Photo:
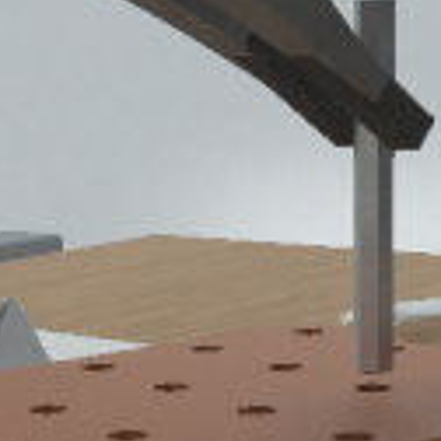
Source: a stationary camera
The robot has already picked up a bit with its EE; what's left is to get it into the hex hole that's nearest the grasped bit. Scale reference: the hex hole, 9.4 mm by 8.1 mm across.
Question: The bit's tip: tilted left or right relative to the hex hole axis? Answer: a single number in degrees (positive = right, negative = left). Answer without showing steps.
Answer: 0
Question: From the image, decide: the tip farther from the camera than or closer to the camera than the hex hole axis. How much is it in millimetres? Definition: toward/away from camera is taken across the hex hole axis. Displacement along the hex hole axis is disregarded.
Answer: Hard to tell from this view: somewhere between 10 mm closer and 6 mm farther. I'd look again from closer, or from another side.
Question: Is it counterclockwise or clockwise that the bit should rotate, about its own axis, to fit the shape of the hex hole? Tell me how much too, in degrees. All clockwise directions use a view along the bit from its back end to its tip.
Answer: Unclear from this view: somewhere between 12° clockwise and 29° counterclockwise. A closer look or another angle would help.
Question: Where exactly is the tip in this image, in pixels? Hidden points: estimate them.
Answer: [373, 370]
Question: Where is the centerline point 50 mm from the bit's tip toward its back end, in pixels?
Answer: [374, 138]
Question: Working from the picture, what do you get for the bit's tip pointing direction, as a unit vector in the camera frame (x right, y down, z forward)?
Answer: [0.04, 0.96, 0.29]
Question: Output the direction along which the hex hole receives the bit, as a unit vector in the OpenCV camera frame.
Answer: [0.04, 0.96, 0.29]
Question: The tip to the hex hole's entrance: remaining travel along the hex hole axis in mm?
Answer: 4 mm
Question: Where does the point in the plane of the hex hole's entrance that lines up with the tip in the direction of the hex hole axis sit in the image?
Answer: [373, 387]
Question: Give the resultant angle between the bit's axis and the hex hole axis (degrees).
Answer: 0°
